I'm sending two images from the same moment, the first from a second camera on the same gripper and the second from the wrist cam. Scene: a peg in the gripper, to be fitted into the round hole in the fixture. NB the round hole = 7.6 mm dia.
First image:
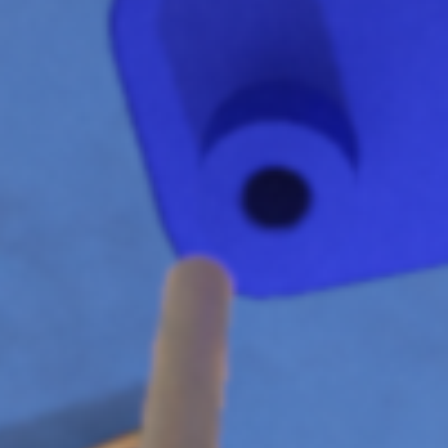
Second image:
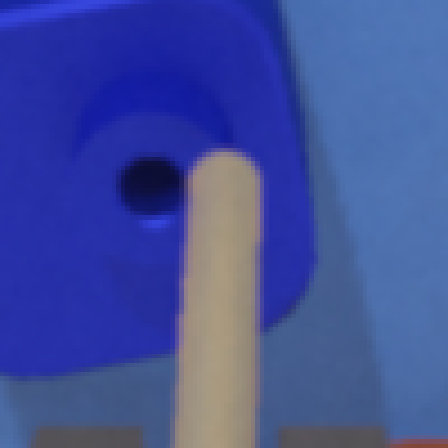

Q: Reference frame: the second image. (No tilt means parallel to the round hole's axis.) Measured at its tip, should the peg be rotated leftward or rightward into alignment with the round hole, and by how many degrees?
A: Leftward, 1.6°

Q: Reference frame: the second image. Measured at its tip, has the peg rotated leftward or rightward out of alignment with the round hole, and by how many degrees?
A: Rightward, 1.6°

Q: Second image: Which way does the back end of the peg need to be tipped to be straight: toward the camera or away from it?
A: The back end needs to be tipped toward the camera.

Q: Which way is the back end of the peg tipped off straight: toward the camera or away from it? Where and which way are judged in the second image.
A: The back end is tipped away from the camera.

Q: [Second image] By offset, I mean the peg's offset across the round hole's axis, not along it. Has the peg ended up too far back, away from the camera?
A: No

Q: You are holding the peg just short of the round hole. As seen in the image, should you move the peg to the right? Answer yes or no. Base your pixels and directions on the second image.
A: No

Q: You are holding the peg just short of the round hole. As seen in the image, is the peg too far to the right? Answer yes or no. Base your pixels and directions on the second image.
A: Yes
